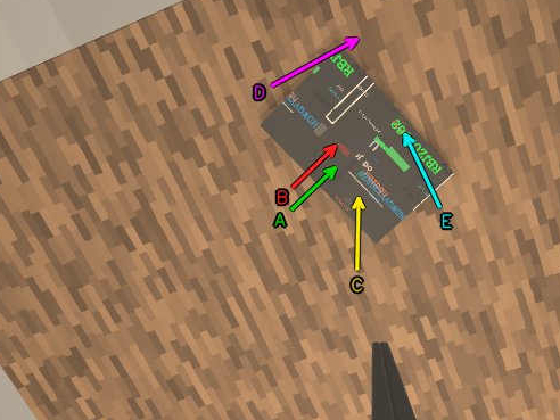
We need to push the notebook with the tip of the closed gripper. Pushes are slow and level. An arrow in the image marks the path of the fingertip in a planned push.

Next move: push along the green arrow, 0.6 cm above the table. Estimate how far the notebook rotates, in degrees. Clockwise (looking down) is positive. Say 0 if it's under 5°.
0
